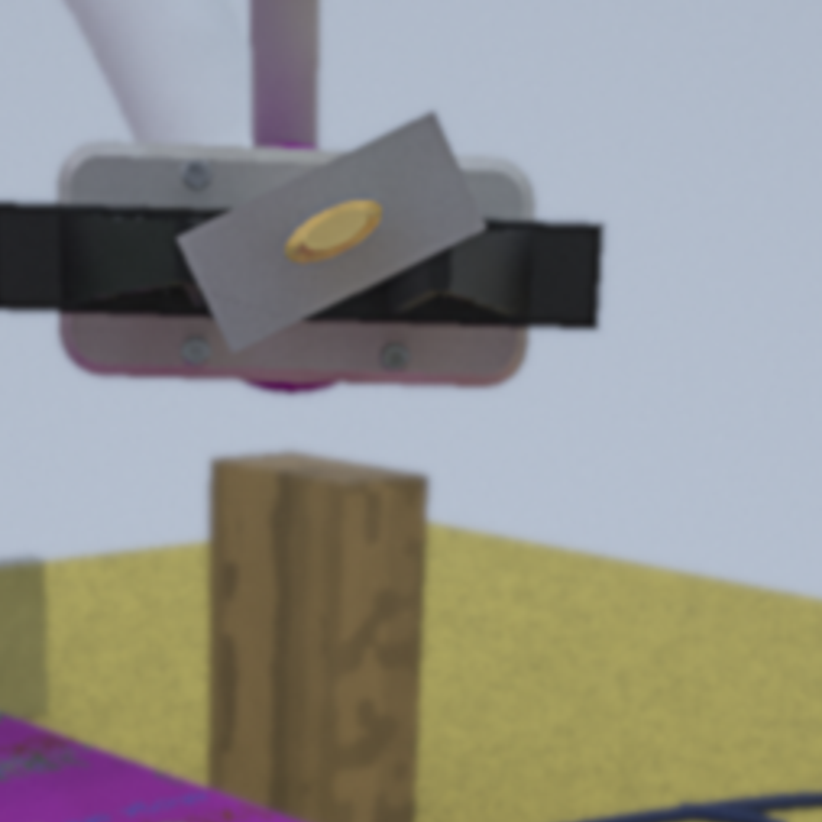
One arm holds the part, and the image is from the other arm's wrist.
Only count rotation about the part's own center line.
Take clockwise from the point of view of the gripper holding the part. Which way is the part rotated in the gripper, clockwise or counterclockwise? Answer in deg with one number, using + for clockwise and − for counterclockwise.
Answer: 27
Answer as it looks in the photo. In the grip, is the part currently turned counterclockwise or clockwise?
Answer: counterclockwise
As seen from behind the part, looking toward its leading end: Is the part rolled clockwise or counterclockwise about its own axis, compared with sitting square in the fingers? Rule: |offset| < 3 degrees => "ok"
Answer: clockwise
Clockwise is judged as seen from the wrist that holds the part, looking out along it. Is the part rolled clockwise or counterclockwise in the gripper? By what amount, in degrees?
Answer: 27 degrees clockwise
